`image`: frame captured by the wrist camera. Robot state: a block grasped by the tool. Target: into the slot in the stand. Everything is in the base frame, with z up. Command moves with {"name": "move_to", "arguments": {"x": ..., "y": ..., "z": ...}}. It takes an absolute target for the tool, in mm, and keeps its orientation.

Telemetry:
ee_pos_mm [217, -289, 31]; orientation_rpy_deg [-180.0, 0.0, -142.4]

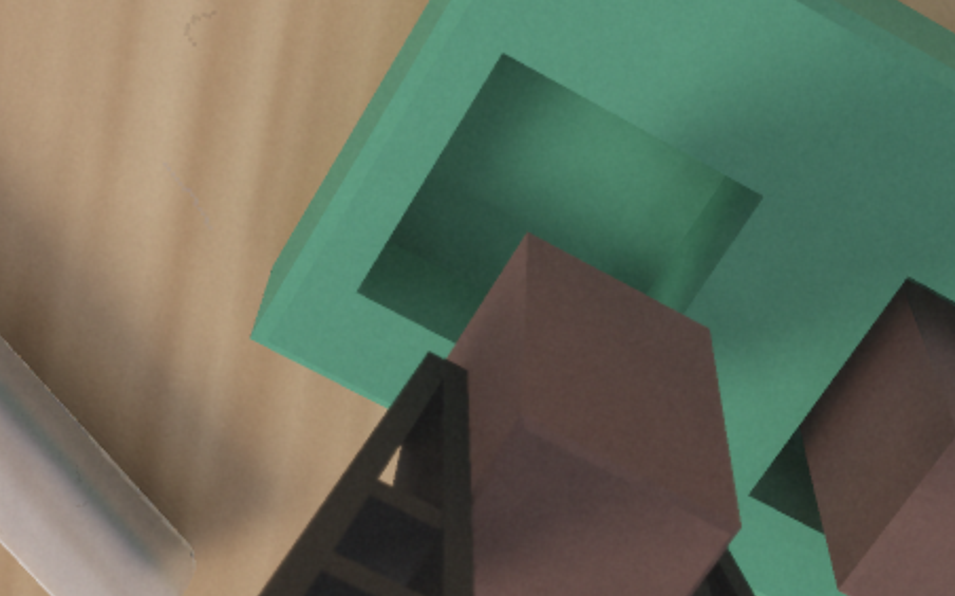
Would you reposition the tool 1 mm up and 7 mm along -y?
{"name": "move_to", "arguments": {"x": 217, "y": -296, "z": 32}}
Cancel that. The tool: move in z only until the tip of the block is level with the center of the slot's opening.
{"name": "move_to", "arguments": {"x": 217, "y": -289, "z": 23}}
